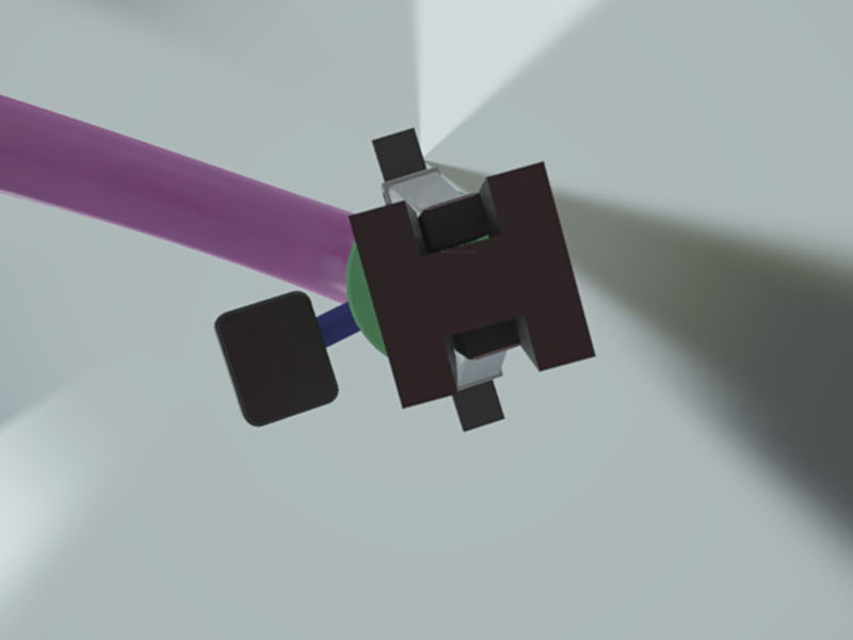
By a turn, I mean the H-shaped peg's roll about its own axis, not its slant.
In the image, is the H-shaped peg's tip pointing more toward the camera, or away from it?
toward

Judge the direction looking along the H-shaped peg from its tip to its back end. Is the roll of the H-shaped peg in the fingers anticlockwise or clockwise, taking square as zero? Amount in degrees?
clockwise, 2°
